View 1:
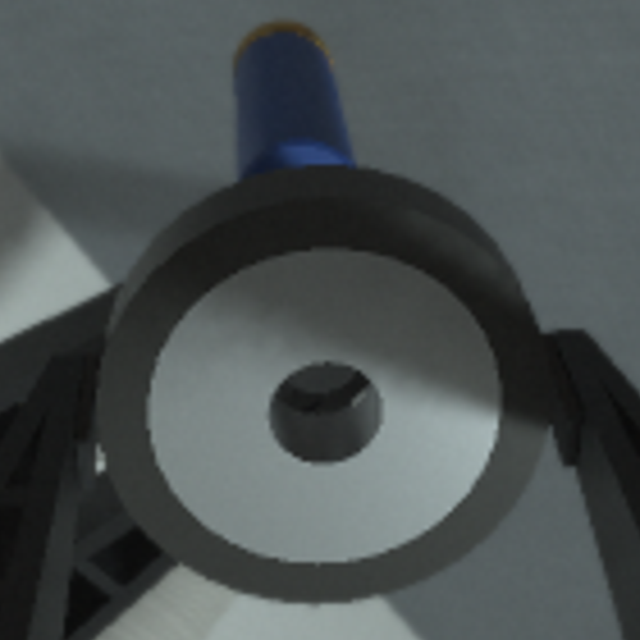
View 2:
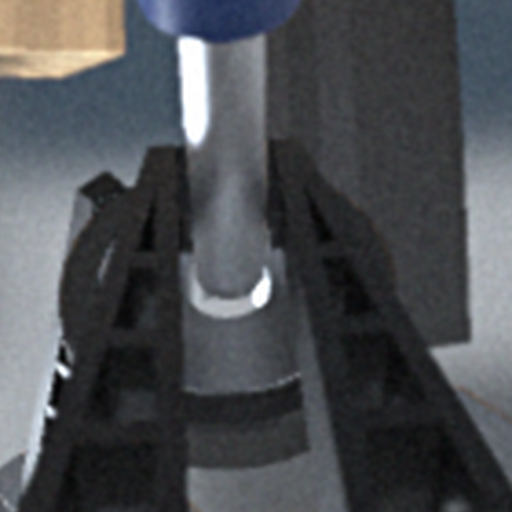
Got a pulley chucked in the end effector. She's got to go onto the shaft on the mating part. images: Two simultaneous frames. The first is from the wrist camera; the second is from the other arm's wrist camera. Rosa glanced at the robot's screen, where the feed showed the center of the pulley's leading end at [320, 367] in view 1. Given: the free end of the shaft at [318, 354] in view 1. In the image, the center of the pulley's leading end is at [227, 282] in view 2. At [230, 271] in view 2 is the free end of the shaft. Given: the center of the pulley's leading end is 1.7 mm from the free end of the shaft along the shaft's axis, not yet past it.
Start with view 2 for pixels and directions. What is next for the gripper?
It's lined up and straight, so push it straight on.
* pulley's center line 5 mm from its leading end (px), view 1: [322, 389]
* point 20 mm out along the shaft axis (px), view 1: [329, 451]
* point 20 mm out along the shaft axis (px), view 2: [232, 359]
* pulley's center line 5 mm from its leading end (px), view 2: [227, 305]
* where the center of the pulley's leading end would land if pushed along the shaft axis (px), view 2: [226, 274]
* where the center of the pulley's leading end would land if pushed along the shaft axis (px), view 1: [319, 359]
